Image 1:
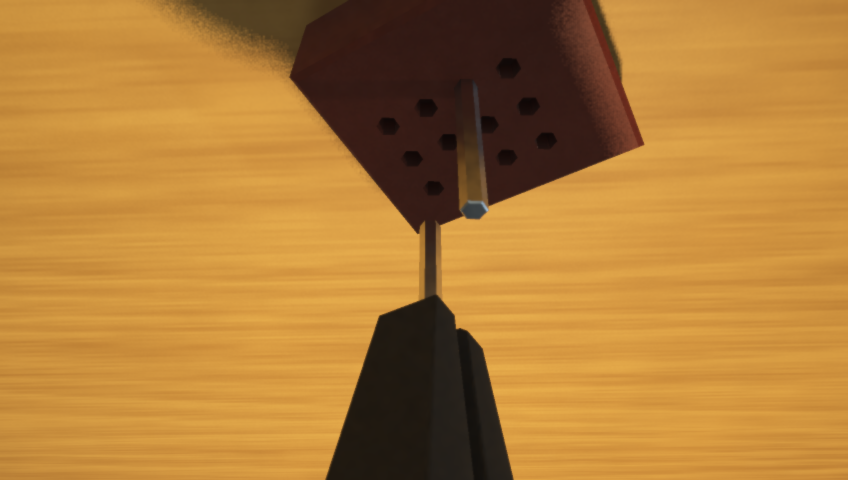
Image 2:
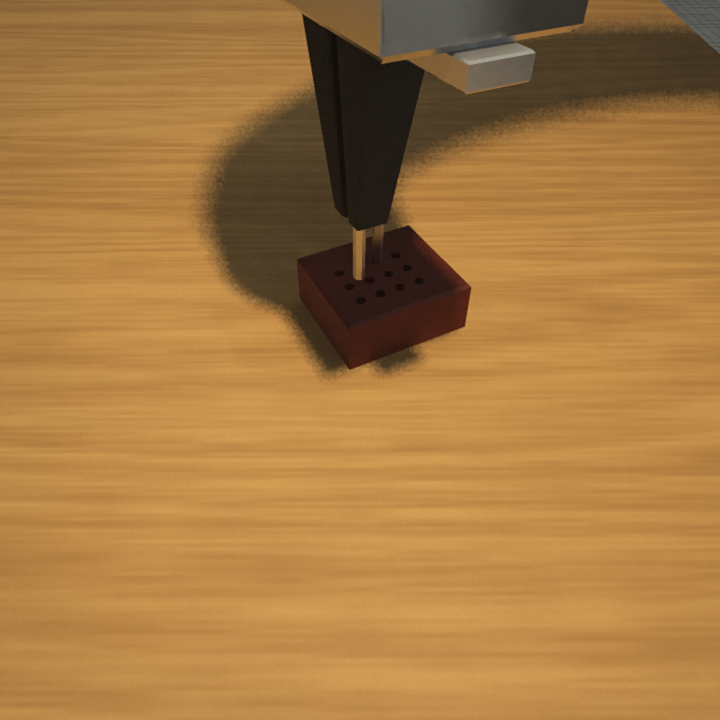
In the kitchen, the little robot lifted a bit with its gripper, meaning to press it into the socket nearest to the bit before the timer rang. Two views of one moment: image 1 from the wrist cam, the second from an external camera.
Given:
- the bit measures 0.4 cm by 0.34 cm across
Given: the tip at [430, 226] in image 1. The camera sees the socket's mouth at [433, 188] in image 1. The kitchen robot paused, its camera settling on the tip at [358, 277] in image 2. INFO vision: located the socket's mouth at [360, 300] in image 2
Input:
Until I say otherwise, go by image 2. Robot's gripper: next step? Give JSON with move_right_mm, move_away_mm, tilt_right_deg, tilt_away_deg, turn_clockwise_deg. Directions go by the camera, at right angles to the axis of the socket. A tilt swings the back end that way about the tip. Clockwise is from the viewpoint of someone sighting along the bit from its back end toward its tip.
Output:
{"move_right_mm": 0.6, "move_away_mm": 0.2, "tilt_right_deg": 0, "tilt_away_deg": 0, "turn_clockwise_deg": 0}
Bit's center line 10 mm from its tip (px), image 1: [430, 265]
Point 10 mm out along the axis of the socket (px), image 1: [433, 223]
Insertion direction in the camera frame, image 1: [0.01, -0.72, 0.70]
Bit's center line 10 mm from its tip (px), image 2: [359, 252]
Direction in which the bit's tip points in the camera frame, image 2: [0.00, 0.71, 0.71]
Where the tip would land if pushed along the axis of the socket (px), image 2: [358, 300]
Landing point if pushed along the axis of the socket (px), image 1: [430, 189]
